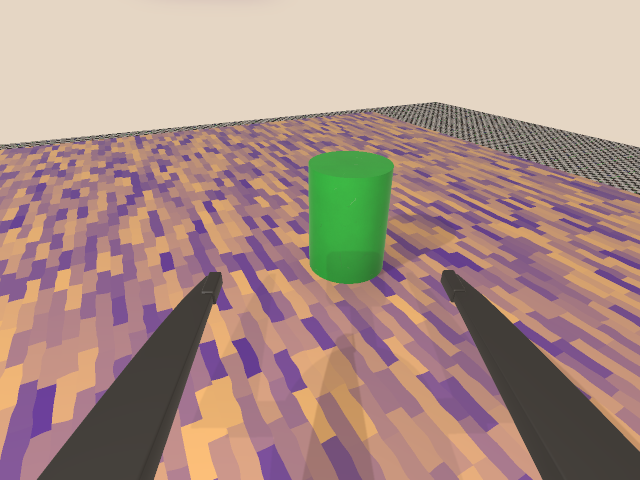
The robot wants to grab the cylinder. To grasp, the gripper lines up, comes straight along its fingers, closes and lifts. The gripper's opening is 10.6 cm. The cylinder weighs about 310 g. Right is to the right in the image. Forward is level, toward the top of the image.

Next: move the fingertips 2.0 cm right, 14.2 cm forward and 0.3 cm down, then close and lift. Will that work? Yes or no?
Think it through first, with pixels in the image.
Open fingertips: (286, 177) and (415, 177)
Their height above the table: 8.1 cm
Way in: clear.
The fingers overlap it by 3.6 cm from their tips.
Width at the pads: 6.7 cm
Once gripped, the pads press on it head-on.
Weight: about 310 g
Center of mass: (348, 216)
The pads can hold that.
Answer: Yes
